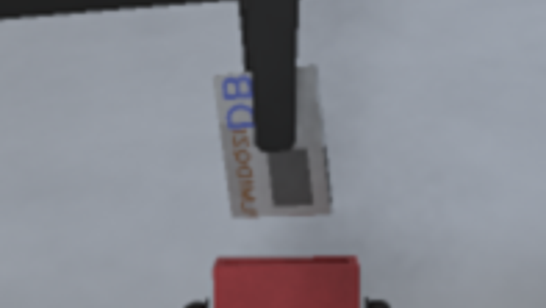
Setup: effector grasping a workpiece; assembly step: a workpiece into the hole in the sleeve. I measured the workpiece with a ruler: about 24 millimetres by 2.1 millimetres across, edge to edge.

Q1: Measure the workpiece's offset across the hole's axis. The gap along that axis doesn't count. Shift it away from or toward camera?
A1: Toward

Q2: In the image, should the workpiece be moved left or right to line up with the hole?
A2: Right

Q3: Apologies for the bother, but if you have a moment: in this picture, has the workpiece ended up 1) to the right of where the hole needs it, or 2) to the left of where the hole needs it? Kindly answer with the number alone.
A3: 2

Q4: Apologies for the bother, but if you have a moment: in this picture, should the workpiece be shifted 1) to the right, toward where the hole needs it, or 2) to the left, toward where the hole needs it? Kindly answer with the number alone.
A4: 1

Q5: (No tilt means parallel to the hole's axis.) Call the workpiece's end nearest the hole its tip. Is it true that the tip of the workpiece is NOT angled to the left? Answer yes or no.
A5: yes

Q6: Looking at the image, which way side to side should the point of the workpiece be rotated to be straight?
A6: Left
